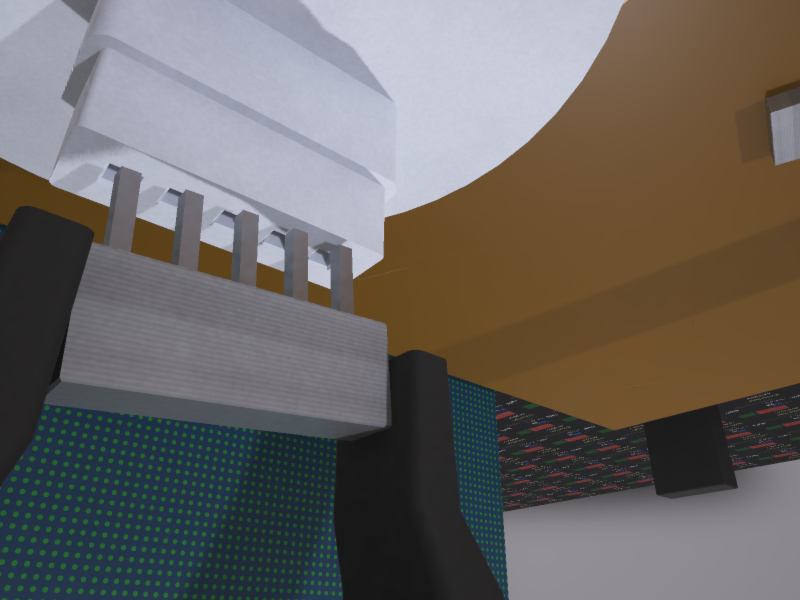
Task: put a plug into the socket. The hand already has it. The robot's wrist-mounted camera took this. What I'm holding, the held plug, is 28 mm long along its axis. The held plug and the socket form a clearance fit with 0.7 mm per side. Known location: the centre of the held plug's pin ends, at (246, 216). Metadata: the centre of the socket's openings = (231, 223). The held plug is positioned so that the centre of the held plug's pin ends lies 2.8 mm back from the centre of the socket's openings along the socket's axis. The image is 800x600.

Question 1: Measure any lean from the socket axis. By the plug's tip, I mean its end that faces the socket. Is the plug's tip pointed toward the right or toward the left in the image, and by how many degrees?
Toward the left, 4.9°
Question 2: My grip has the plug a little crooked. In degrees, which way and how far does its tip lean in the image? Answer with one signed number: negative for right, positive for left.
4.9°
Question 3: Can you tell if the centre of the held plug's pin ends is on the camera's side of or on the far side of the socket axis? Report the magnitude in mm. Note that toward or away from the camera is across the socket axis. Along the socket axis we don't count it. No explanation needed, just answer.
6.5 mm to the camera's side
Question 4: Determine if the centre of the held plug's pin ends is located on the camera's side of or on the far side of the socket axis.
camera's side
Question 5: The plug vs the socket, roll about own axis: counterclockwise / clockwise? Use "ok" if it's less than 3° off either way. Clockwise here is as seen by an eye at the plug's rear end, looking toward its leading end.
ok
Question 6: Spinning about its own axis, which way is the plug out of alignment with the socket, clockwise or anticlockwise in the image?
It's out clockwise.
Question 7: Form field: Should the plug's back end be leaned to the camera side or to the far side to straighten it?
The back end should be leaned 2.1° to the camera side.
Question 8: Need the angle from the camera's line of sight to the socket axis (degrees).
56.0
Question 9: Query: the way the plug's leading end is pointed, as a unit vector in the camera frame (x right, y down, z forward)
[-0.06, -0.90, 0.43]
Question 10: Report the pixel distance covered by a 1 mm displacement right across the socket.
7.0
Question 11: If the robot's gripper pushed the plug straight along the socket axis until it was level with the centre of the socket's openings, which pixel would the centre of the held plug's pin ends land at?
(249, 200)
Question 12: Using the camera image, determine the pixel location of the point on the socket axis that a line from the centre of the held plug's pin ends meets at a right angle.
(228, 239)
